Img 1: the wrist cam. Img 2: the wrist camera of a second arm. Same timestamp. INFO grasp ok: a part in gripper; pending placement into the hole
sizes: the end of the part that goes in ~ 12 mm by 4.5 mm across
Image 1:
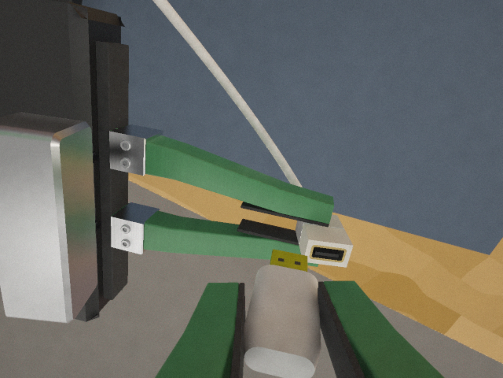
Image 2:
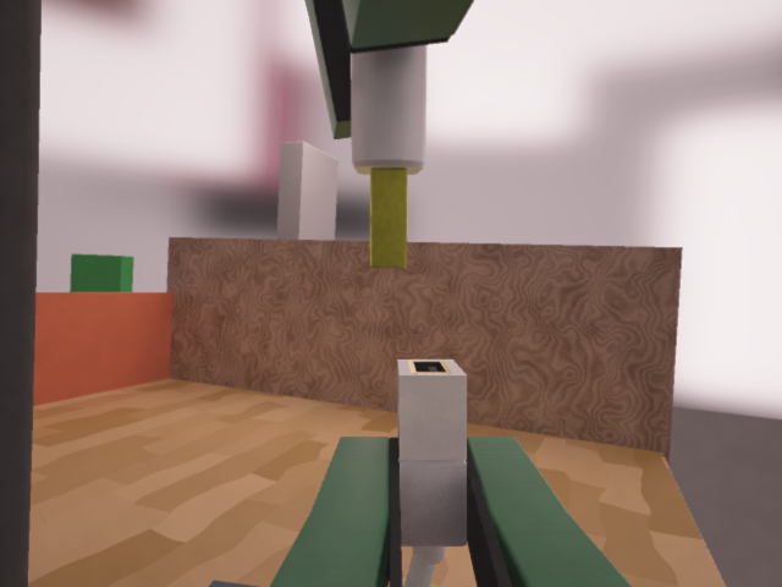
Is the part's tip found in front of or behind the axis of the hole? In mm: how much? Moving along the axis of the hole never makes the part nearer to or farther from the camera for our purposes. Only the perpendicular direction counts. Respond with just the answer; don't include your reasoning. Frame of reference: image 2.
19.0 mm in front
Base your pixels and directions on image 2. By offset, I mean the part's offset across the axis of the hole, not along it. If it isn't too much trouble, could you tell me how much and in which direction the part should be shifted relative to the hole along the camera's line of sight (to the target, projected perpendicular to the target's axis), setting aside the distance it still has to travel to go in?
19.0 mm away from the camera
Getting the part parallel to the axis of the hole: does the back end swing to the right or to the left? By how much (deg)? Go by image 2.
1° left
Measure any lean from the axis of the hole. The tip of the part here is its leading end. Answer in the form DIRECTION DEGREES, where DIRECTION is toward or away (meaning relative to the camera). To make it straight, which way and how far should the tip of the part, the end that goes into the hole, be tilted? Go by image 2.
toward 9
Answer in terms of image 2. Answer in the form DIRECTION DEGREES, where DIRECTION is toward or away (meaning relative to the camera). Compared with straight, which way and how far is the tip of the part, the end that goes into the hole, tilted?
away 9
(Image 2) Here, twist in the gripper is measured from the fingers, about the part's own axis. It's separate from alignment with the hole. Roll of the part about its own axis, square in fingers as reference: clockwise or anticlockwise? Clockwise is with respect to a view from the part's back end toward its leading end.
Clockwise
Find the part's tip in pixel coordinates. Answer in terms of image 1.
(289, 257)
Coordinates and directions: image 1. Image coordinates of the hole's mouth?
(327, 253)
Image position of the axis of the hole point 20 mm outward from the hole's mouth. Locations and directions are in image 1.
(340, 286)
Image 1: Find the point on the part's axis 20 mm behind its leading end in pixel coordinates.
(285, 296)
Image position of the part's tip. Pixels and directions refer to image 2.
(387, 263)
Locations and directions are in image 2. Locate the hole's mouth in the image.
(428, 366)
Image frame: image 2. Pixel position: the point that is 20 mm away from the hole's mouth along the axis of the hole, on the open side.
(428, 250)
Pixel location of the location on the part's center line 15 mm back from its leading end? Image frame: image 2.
(388, 147)
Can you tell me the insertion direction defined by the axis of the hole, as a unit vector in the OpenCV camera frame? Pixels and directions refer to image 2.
[0.00, 1.00, 0.01]
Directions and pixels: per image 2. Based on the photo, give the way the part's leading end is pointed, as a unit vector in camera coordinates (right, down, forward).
[0.00, 0.99, 0.17]
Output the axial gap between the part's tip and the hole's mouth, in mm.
16.8
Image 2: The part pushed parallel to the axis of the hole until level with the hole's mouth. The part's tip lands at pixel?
(387, 388)
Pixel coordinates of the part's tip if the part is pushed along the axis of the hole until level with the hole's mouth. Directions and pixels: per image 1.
(284, 232)
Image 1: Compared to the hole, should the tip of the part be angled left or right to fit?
Left.
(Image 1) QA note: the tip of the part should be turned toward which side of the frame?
Left
